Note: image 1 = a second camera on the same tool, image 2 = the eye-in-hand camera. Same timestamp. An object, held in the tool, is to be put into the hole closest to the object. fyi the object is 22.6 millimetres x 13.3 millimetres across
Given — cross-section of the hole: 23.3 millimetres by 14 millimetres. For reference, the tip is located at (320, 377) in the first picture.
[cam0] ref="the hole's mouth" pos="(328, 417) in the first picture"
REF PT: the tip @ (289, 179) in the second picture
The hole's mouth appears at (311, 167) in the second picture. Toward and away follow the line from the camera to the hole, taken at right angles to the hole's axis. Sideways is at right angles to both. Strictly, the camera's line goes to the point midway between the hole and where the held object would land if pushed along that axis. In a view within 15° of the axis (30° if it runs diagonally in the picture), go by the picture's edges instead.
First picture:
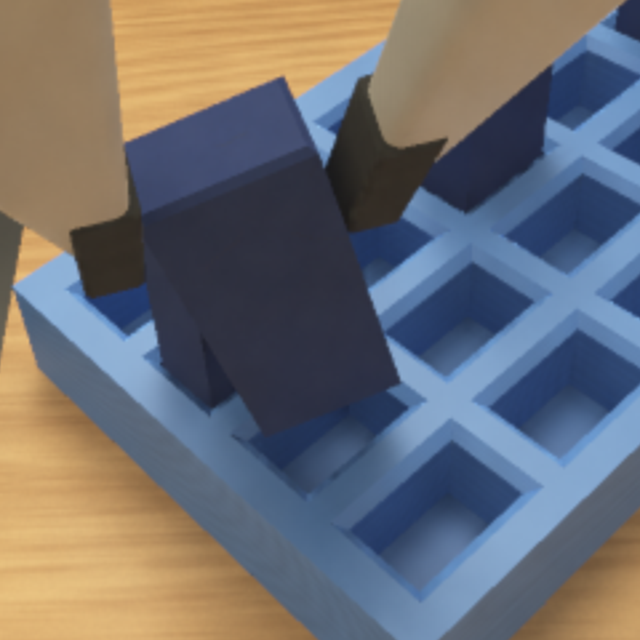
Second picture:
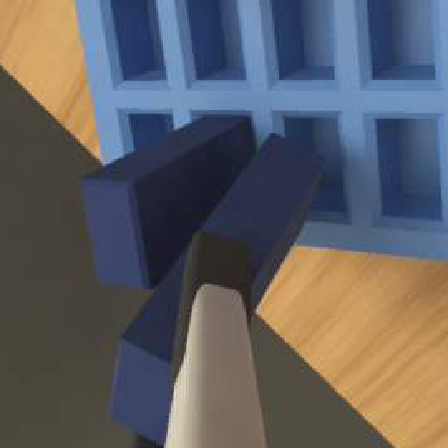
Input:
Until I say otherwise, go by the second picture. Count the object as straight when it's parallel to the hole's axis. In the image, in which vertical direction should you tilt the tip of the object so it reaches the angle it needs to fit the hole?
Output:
Down
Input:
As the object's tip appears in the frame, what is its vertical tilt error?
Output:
Tip tilted up
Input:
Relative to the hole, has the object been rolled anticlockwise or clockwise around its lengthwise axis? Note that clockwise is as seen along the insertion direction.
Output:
Clockwise
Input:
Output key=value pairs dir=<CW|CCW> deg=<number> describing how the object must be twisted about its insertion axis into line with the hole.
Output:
dir=CCW deg=27
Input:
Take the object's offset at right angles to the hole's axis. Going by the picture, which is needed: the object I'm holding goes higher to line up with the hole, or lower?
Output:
lower
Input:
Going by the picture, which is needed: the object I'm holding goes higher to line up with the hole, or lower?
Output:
lower
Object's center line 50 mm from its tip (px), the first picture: (237, 203)
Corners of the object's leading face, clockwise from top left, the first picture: (249, 372), (368, 324), (394, 383), (270, 432)
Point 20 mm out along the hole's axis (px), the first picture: (324, 337)
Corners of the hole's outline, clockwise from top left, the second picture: (279, 118), (335, 119), (343, 216), (289, 212)
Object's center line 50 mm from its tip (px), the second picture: (182, 345)
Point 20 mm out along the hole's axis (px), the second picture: (272, 198)
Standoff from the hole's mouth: 8.7 mm
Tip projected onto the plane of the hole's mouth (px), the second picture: (305, 166)
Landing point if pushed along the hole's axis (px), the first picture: (322, 411)
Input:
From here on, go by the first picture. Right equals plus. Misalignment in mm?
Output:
-0.9 mm
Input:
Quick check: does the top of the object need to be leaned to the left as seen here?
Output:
No.
